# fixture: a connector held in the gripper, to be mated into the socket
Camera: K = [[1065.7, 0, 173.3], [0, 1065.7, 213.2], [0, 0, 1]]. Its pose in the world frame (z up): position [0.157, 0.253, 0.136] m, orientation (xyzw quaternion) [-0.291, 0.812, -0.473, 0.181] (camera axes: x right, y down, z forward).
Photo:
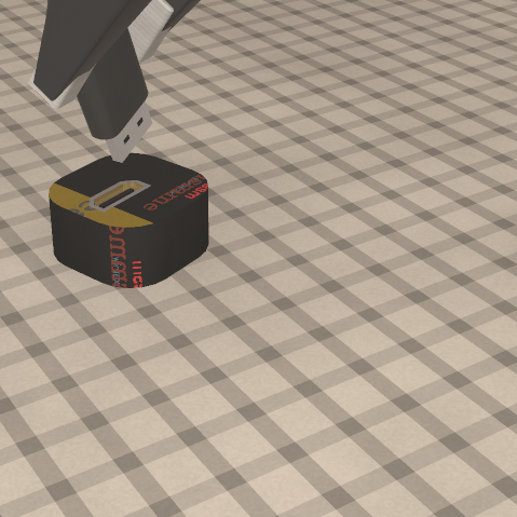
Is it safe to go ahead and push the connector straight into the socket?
Not yet. Tilt the connector's top 12.8 degrees to the right and 16.8 degrees further from the camera, pivoting on its lower end. Turn it 7.4 degrees clockwise, as seen from its top. Shift the connector 4 mm to the left and 4 mm nearer to the camera. Then guide it straight in.
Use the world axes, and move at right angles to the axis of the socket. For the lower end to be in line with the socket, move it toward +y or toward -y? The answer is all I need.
+y
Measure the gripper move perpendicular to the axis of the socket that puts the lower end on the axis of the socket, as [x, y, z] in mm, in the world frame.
[-0.3, 5.8, 0.0]
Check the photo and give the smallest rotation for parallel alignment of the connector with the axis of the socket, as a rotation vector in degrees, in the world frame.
[21, 2, 0]
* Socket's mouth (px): (116, 194)
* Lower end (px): (130, 141)
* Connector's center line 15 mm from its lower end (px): (113, 94)
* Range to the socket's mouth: 25.6 cm
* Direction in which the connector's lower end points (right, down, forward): [0.22, 0.67, 0.71]
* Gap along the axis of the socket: 12 mm
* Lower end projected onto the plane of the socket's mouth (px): (132, 184)
